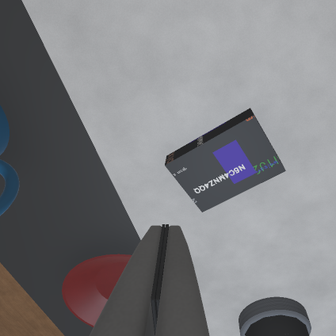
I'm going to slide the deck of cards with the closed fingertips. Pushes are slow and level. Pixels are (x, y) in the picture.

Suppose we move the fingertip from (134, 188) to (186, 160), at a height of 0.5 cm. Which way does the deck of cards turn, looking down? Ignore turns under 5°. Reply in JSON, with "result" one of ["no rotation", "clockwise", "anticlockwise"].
{"result": "clockwise"}
